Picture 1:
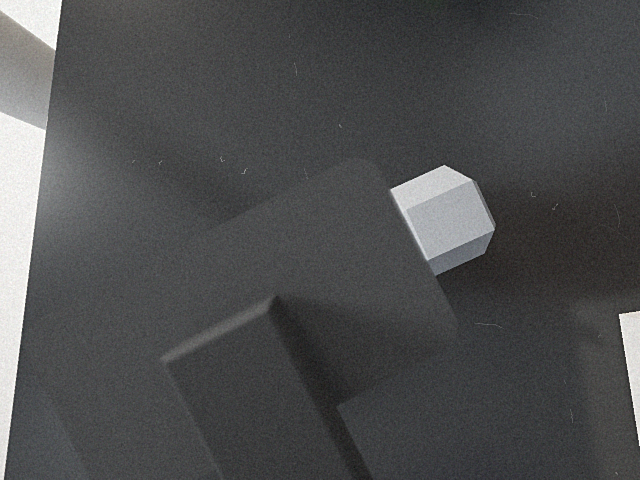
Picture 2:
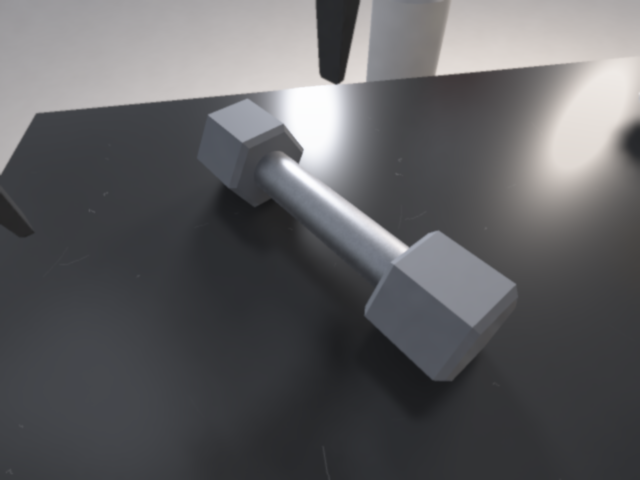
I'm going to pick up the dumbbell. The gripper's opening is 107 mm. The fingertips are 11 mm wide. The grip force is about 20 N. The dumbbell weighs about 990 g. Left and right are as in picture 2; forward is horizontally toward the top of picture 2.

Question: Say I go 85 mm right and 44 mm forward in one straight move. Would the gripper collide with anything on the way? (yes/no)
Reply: no
